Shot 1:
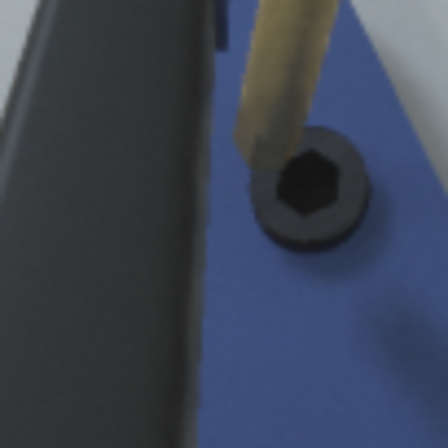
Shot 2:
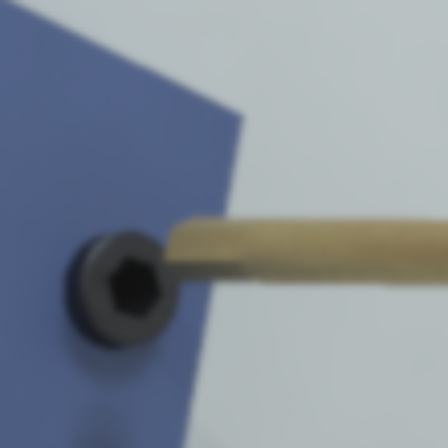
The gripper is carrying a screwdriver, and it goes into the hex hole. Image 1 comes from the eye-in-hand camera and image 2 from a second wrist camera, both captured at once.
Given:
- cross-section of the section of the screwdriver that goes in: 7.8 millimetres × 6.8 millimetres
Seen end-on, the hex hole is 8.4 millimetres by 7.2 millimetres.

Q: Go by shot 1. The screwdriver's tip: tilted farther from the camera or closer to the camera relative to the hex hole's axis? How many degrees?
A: 5 degrees farther
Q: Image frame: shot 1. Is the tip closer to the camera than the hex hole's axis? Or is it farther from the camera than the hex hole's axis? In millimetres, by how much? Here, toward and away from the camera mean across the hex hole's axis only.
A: 2 mm farther
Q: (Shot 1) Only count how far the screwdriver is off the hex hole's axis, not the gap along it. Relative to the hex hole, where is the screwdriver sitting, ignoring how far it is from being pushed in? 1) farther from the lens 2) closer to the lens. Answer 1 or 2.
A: 1
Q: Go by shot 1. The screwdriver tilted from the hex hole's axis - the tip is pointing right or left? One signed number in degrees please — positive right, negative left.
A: -11
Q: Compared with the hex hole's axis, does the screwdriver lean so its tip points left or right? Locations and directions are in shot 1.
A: Left
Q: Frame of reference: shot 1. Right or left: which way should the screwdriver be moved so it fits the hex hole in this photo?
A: right
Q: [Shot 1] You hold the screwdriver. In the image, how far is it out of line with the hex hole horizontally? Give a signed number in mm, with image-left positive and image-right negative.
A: +4 mm
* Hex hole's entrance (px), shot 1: (308,182)
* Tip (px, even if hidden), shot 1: (266,141)
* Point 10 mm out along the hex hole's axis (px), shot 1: (299,145)
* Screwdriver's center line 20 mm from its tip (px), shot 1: (283,67)
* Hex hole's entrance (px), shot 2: (135,287)
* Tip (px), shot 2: (183,249)
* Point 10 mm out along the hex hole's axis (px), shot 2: (203,274)
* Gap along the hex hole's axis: 10 mm
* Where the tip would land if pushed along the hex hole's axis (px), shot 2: (116,262)
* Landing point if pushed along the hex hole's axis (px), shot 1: (275,177)
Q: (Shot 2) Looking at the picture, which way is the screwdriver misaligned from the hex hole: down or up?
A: Up
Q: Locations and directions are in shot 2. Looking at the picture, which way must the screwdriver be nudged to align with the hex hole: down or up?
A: Down
